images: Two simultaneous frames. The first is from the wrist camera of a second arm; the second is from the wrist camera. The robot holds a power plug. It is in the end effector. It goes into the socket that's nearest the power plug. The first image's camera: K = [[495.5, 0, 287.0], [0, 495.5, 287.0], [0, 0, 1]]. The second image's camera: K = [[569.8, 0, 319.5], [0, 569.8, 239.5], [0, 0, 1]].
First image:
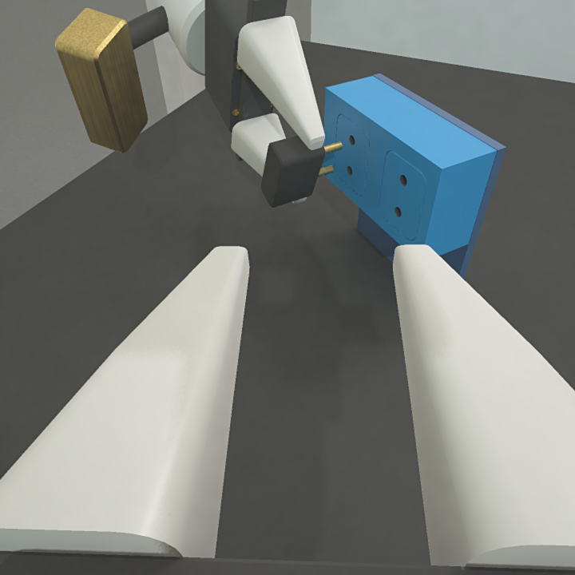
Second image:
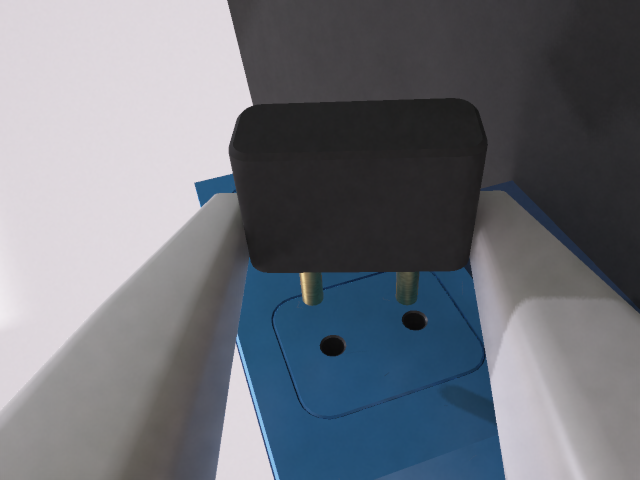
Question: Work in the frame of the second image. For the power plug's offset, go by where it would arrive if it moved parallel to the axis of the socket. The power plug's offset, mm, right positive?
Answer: -3.2 mm
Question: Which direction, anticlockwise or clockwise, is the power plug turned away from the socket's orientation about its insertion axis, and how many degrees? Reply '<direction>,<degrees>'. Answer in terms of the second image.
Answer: clockwise,21
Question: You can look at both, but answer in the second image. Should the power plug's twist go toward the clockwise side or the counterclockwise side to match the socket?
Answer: counterclockwise
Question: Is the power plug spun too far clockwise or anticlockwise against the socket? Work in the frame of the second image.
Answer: clockwise
